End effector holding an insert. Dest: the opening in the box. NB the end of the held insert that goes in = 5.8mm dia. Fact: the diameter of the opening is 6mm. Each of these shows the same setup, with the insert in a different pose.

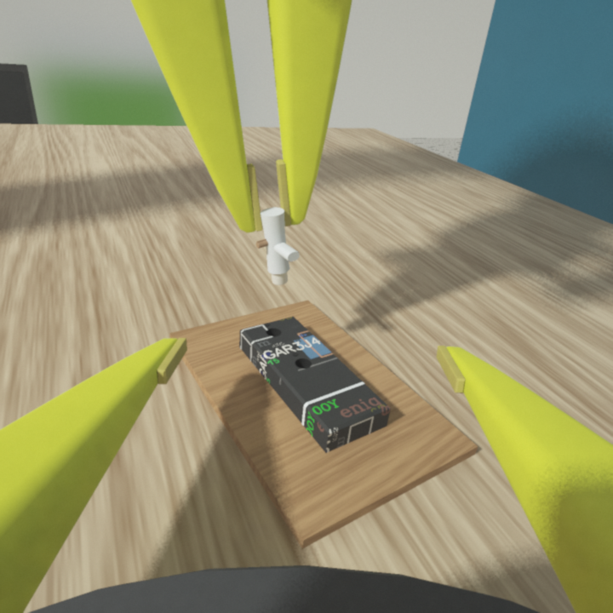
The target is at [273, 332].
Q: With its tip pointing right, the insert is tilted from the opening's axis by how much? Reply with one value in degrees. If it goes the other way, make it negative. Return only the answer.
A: 9
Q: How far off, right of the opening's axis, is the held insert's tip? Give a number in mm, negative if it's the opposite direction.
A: 1
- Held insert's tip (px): [280, 281]
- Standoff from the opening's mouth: 24 mm

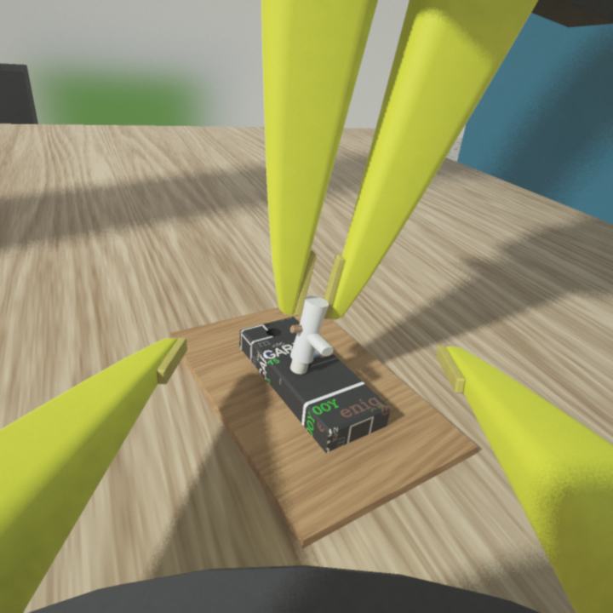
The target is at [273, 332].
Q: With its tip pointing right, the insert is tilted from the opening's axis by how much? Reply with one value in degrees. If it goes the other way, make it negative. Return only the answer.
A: -9
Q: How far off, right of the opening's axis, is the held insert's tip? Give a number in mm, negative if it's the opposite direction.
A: 10
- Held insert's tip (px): [298, 369]
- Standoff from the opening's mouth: 1 mm
